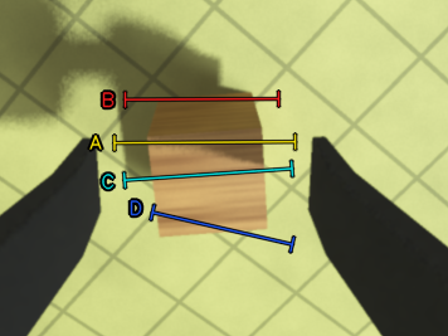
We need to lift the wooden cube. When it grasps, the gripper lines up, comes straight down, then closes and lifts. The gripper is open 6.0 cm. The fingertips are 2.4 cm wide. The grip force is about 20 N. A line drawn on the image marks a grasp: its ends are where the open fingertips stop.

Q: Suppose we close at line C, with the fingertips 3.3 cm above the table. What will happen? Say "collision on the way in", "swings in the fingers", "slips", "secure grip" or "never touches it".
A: secure grip
